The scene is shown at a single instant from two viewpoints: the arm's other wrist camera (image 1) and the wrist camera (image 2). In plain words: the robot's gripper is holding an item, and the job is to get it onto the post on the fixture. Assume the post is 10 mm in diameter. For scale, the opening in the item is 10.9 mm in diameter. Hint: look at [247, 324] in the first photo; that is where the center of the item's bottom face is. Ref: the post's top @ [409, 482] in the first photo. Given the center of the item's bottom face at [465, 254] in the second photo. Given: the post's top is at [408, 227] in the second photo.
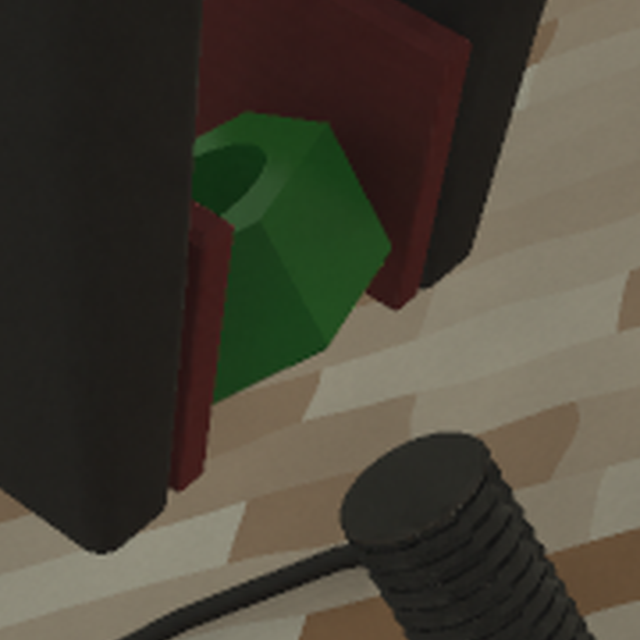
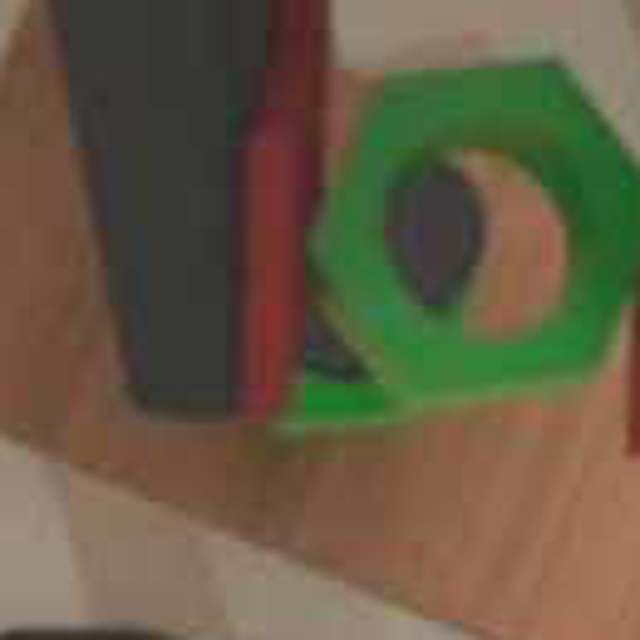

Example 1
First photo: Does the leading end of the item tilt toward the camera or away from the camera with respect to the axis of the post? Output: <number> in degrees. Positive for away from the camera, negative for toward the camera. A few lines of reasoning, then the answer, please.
If it were straight, the item would be seen about 65° from end-on
It's seen about 67° from end-on
Its back end leans 67 - 65 = 2° away from the camera, so its leading end points toward the camera
So: -2
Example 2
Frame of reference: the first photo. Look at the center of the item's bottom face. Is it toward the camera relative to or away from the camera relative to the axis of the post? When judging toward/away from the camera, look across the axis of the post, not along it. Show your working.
The first photo: leading end at [247, 324], post at [409, 482]
The second photo: leading end at [465, 254], post at [408, 227]
Let g be the gap along the axis, d the offset away from the first photo's camera, and s the offset to the right in the first photo
s ≈ -3.4 mm
In the first photo it looks 12.5 mm out along the axis: 0.87 g + 0.5 d + 0.01 s = 12.5
In the second photo it looks 0.9 mm out along the axis: 0.24 g - 0.97 d + 0.04 s = 0.9
Solving: g = 13.2 mm, d = 2.2 mm
So: Away
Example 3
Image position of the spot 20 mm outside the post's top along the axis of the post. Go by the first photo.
[249, 210]
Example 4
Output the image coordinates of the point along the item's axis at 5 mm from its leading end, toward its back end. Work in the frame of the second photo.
[479, 237]
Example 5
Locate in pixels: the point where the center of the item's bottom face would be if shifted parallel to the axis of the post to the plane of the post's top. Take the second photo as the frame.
[425, 294]
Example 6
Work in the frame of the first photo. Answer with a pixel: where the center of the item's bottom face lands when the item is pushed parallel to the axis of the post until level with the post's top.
[351, 496]
